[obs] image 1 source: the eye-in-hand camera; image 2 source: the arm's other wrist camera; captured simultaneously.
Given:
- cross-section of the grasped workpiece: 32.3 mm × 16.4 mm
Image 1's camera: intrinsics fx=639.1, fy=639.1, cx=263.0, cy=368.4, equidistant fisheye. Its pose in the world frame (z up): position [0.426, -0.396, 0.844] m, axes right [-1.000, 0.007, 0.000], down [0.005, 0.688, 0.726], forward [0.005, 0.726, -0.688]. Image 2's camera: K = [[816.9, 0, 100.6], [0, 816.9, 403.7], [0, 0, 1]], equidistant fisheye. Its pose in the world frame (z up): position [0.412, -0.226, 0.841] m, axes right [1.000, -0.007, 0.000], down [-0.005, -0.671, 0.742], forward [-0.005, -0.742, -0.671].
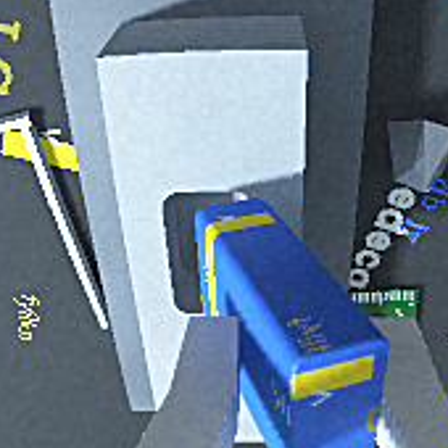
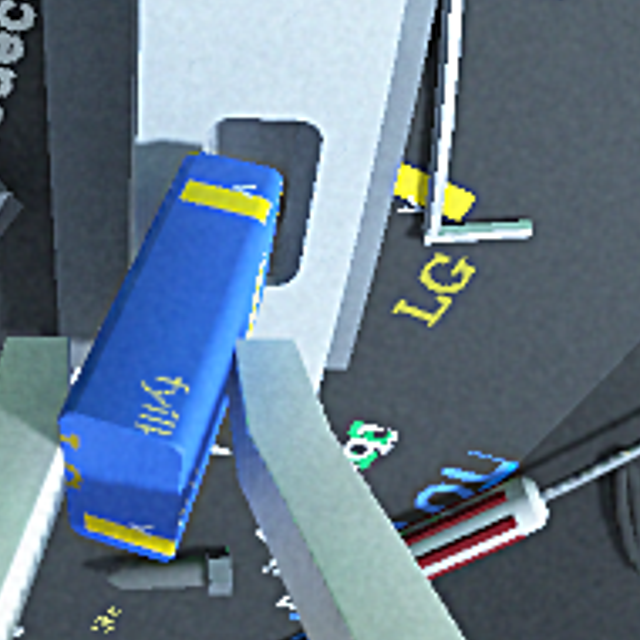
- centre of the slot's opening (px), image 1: (210, 257)
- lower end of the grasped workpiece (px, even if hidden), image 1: (233, 265)
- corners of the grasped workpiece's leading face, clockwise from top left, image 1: (195, 209), (264, 197), (266, 314), (206, 328)
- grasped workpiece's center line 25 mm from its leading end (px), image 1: (273, 325)
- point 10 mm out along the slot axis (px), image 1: (207, 283)
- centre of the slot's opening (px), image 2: (255, 208)
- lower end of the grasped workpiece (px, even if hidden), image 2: (226, 231)
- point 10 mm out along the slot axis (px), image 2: (264, 241)
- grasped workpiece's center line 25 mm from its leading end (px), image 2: (185, 335)
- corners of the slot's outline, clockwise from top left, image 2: (206, 117), (326, 121), (296, 286), (192, 285)
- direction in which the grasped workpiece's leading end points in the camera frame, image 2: [0.35, -0.77, 0.54]
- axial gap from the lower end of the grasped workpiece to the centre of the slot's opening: 5.3 mm
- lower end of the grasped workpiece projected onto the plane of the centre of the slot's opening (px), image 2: (222, 214)
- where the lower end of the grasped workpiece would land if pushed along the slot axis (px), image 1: (234, 251)
